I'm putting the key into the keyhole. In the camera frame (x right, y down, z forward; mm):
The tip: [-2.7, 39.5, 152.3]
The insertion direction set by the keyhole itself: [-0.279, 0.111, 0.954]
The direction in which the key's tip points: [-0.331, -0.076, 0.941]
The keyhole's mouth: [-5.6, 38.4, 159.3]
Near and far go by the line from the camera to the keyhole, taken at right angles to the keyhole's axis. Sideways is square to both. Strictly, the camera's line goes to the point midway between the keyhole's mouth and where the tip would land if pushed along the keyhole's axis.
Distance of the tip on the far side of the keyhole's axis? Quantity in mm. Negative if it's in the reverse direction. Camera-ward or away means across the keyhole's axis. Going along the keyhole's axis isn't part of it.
2
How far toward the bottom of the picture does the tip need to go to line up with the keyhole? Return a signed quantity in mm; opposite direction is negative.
-1
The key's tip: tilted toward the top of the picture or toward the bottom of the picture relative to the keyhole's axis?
up
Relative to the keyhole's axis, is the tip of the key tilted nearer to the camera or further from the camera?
nearer
